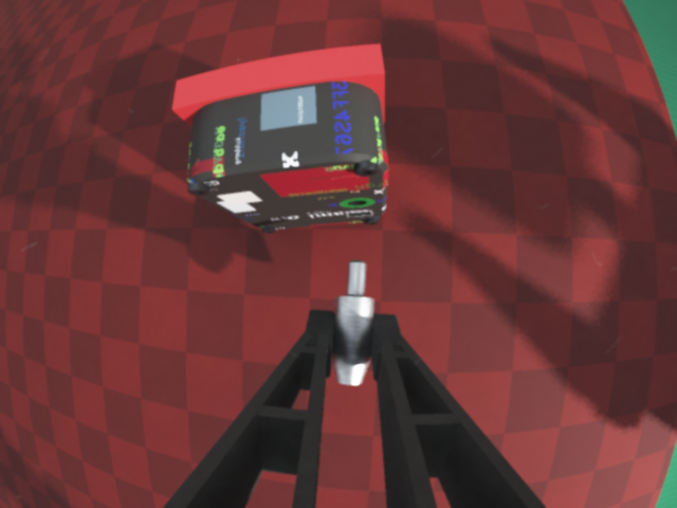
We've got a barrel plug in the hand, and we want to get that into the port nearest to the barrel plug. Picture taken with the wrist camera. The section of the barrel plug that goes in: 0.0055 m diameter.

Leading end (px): (357, 261)
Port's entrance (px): (357, 203)
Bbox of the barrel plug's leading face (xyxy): [351, 260, 364, 262]
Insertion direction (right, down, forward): [-0.06, -0.99, 0.12]
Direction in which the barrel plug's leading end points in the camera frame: [0.07, -0.98, 0.18]
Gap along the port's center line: 18.6 mm
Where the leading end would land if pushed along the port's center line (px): (353, 200)

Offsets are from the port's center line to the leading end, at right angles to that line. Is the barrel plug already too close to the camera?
Yes

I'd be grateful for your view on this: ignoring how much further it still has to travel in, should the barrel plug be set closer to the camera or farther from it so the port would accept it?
farther

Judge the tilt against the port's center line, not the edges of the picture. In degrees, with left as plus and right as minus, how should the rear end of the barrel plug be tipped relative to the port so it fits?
-7°

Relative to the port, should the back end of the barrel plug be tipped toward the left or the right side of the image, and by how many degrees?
Toward the right side, 7 degrees

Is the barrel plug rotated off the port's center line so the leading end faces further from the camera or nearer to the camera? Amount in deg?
4° further

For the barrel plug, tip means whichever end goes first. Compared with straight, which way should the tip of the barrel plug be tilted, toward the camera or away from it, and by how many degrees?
Toward the camera, 4°
